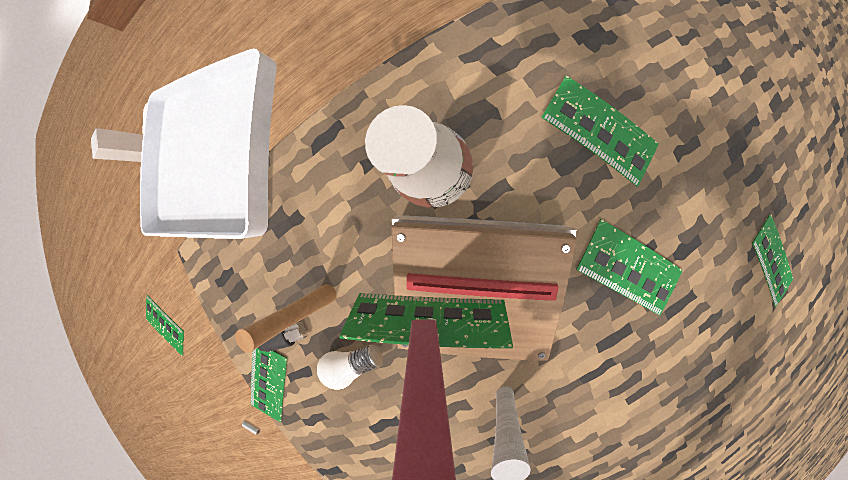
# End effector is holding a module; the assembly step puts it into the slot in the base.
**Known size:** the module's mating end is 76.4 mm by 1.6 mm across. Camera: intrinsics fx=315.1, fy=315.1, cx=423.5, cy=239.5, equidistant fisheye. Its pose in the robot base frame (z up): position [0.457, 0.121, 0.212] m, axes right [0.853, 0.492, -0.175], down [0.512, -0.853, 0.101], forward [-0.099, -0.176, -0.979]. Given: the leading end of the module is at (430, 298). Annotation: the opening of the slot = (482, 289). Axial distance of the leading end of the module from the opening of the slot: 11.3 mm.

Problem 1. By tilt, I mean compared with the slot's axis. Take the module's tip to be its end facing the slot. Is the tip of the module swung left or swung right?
It's swung left.
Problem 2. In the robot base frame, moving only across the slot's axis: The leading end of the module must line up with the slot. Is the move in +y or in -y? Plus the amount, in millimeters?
13 mm +y
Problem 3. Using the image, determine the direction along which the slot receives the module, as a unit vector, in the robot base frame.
[-0.12, 0.23, -0.97]
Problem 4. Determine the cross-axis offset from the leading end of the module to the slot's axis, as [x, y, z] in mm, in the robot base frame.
[23.0, 13.2, 0.3]
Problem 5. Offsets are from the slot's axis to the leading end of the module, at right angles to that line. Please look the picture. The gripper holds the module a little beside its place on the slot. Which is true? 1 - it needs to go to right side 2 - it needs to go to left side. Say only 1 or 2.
1
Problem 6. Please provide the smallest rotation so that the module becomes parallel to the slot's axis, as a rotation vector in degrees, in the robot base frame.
[-1, -6, -1]
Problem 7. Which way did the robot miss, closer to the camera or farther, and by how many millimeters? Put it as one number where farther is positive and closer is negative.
+4 mm
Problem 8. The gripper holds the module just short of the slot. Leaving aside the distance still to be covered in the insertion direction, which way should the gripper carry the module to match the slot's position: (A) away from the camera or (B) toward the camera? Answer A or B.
B
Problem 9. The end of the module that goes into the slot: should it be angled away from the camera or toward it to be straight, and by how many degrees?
Away from the camera, 3°
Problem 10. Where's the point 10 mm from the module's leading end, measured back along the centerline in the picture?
(429, 309)
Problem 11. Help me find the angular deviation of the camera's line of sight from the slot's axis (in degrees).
30
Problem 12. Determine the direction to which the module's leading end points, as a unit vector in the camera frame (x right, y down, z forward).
[0.10, -0.42, 0.90]
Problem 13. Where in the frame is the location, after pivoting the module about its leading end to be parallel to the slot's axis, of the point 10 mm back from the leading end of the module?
(427, 308)
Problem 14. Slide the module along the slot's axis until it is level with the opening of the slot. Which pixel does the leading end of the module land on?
(434, 287)
